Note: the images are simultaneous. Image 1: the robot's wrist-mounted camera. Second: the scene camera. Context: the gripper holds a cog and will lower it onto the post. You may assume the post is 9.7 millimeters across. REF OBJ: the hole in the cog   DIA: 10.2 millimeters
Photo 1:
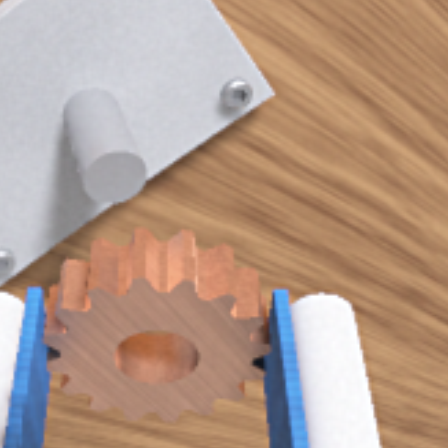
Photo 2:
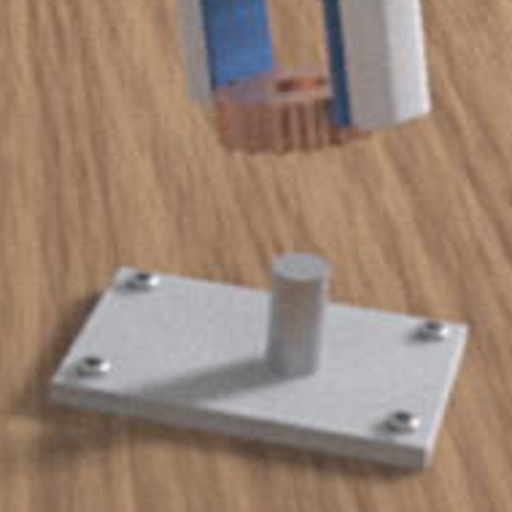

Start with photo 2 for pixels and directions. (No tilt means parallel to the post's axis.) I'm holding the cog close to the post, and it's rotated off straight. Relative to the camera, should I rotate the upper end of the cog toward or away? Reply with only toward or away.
toward
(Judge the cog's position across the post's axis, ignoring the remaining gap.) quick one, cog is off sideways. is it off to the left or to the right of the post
to the left
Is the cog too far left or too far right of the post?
left
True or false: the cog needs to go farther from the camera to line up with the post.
True
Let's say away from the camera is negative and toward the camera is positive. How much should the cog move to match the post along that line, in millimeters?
-1.4 mm
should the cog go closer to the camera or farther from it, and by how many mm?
farther from the camera, 1.4 mm
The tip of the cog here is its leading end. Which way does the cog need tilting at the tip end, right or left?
Left
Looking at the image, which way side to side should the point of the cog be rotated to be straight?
Left
